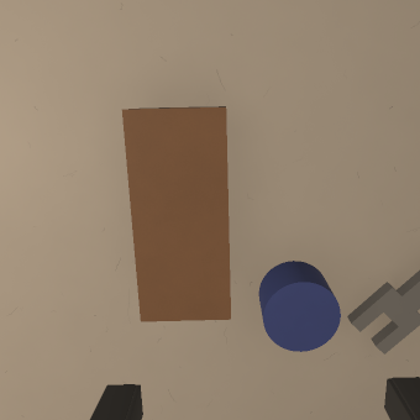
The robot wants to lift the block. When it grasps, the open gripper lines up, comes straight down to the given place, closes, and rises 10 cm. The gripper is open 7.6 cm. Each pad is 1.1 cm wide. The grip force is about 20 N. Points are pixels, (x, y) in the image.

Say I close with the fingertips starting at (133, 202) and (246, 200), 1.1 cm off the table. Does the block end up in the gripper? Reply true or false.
true
